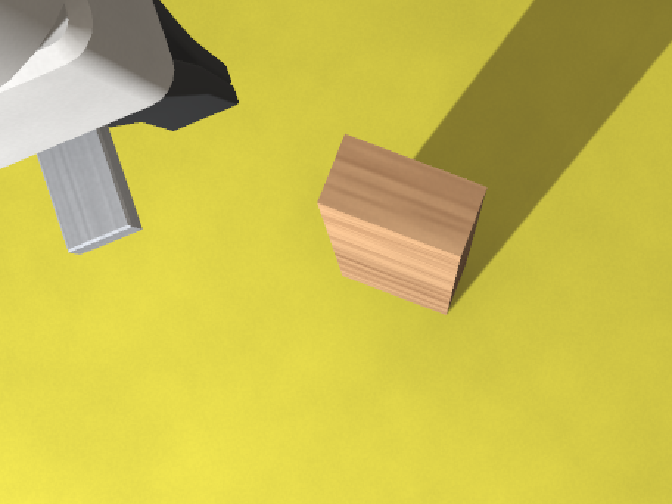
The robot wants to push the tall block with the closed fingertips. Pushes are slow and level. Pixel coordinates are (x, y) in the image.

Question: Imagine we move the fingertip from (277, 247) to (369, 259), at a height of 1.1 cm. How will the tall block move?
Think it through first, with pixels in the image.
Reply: In the image, it goes mostly right.
The center of mass is at (403, 238). Projected to the push's height, it's at (404, 265).
The push's line passes through the center of mass.
Pushing right, through the center of mass, slides it with almost no turn.
Answer: It slides along with almost no turn.
